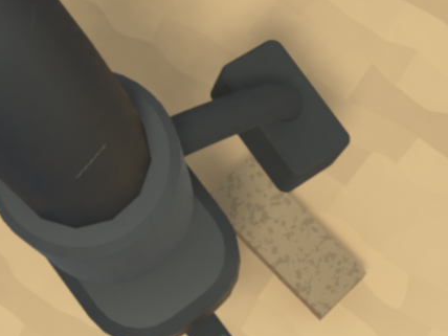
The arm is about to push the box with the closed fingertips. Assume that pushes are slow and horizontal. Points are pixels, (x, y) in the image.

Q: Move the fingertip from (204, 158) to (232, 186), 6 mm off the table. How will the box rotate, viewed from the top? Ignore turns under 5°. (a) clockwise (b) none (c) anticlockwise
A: b
